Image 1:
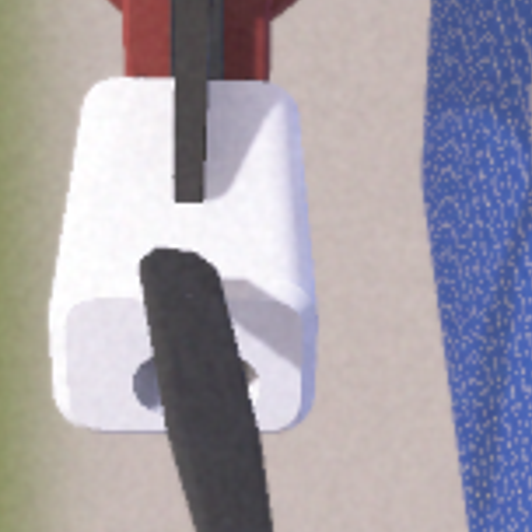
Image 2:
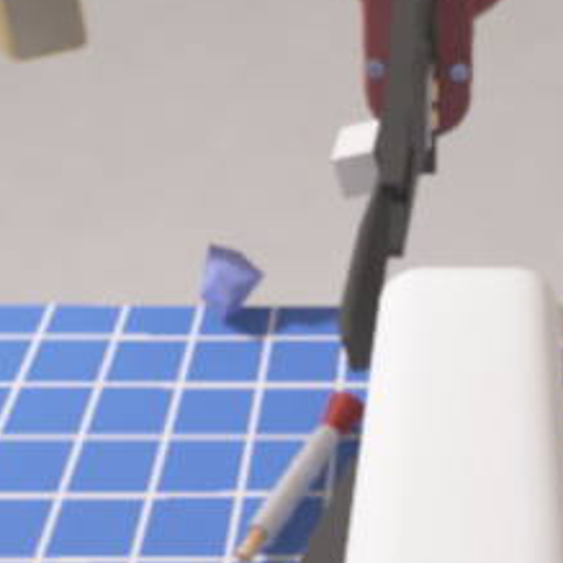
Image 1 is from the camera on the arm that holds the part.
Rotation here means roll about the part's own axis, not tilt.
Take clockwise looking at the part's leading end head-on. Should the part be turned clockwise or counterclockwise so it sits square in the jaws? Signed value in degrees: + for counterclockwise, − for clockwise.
-15.1
